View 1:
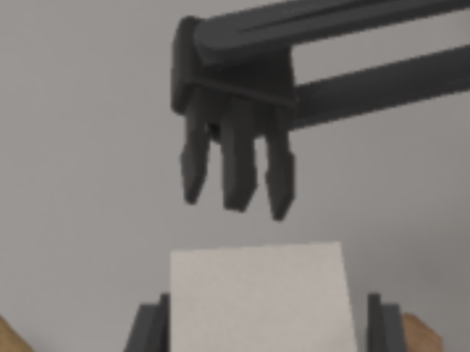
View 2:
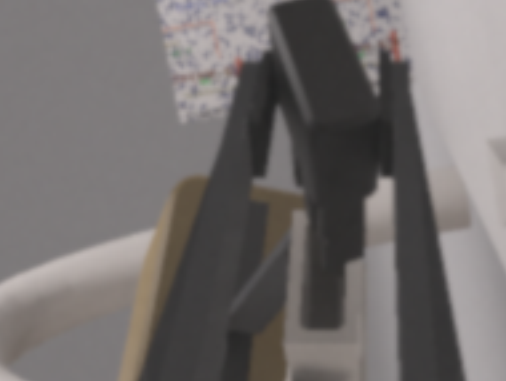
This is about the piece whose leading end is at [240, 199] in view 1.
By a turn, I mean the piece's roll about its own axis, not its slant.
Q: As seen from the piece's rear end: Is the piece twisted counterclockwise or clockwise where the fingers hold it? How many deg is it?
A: counterclockwise, 20°
